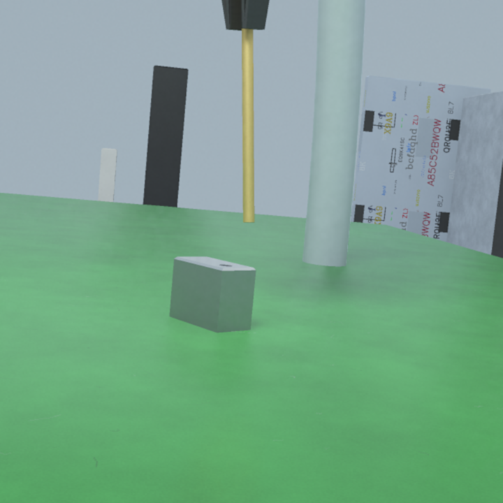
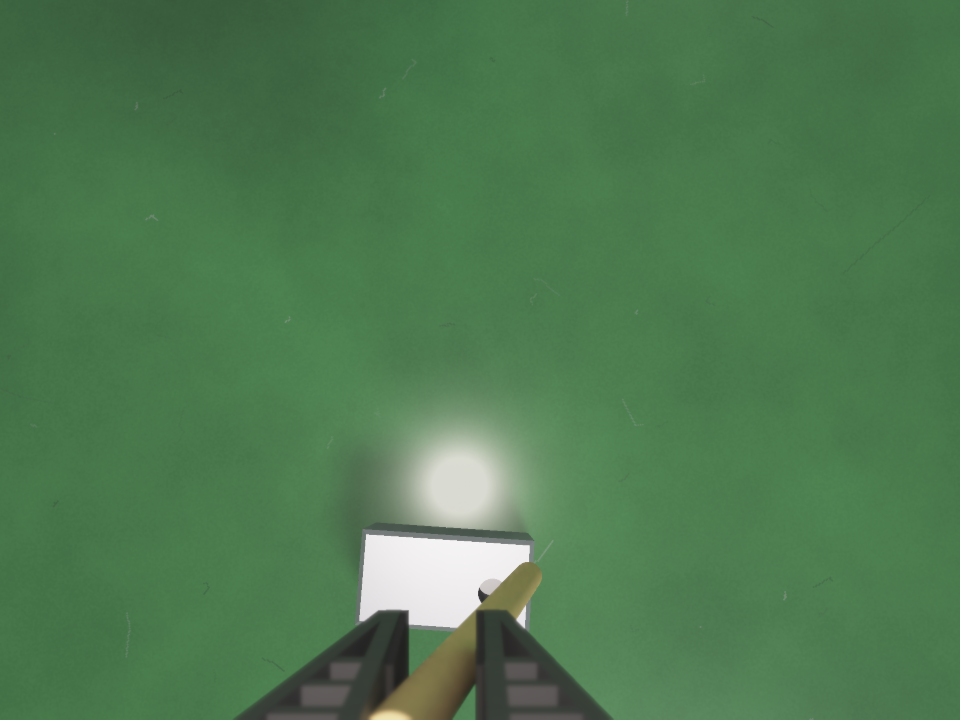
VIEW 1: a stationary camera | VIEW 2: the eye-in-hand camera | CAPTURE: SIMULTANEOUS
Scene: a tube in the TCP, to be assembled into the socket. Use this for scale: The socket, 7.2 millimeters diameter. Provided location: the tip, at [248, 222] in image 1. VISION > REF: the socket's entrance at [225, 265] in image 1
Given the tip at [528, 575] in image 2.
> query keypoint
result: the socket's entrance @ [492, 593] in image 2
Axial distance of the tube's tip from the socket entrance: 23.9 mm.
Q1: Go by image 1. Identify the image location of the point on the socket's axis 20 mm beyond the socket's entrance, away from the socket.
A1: [229, 227]

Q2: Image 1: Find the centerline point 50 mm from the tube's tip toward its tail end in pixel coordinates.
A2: [248, 127]

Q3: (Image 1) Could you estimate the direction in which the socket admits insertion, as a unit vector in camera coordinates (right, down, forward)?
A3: [-0.09, 0.99, 0.10]

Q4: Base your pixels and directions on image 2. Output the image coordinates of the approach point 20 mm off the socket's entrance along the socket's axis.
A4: [493, 604]

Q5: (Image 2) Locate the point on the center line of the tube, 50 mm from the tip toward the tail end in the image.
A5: [503, 607]

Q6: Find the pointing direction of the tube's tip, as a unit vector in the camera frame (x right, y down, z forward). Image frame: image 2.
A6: [0.14, 0.12, 0.98]

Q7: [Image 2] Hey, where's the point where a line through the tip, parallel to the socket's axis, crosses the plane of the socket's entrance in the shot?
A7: [523, 565]

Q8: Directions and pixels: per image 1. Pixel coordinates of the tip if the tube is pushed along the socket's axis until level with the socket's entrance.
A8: [244, 267]

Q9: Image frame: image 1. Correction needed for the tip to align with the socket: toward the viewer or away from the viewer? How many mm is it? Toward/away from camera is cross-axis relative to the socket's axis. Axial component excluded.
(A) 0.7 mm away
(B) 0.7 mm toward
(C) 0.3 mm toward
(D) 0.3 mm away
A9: A

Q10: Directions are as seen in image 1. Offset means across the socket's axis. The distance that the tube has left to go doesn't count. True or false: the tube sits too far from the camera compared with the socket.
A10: False

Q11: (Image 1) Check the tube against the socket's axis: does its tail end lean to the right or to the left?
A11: Left

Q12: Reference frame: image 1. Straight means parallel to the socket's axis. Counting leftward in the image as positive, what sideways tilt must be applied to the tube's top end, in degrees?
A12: -5.6°

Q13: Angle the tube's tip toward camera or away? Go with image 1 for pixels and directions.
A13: away

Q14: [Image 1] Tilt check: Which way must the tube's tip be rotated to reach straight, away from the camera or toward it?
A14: The tip must be rotated 5.5° away from the camera.
